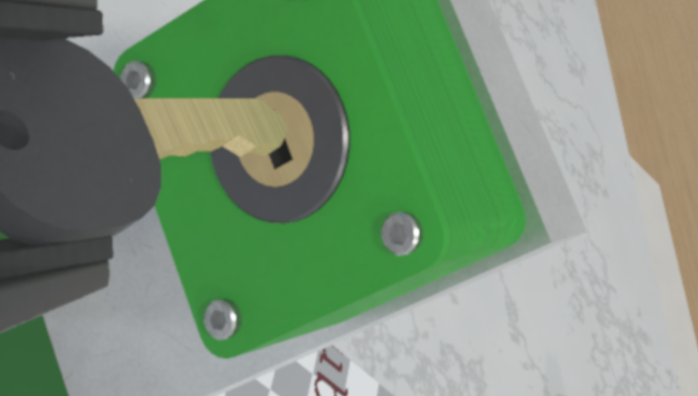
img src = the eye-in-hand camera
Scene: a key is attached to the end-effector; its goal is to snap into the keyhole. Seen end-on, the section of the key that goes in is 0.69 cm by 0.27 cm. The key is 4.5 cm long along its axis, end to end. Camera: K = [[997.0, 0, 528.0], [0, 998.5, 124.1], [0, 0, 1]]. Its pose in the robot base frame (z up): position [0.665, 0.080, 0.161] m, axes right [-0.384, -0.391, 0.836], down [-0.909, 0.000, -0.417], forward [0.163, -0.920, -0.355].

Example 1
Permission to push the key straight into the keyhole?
No. Turn the key 4° clockwise, as seen from its back end. Shift the key 1.5 mm down in the image and 7.2 mm away from the camera. Then slide it straight in.
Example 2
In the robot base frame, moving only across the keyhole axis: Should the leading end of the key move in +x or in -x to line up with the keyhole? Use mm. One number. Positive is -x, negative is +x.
-1.6
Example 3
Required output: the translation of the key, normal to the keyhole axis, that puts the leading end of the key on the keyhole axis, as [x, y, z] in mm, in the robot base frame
[1.6, 0.0, -7.2]
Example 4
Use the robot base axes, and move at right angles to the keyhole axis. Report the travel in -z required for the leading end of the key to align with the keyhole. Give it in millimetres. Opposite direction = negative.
7.2
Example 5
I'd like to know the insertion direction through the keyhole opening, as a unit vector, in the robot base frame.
[0.00, -1.00, 0.00]
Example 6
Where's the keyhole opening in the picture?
(274, 139)
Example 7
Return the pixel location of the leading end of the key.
(277, 128)
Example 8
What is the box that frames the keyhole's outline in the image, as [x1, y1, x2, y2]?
[255, 108, 293, 170]
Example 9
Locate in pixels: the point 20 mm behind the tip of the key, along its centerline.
(162, 132)
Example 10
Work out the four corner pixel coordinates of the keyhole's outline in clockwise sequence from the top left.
(255, 119), (274, 108), (293, 159), (274, 170)
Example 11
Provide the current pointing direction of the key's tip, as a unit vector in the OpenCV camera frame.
[0.38, -0.02, 0.92]
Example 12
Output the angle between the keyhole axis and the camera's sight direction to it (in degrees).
37
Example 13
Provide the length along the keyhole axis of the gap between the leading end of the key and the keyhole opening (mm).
8.9
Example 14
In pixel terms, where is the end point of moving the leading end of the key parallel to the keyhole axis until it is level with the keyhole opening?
(318, 127)
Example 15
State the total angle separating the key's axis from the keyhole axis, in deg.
1
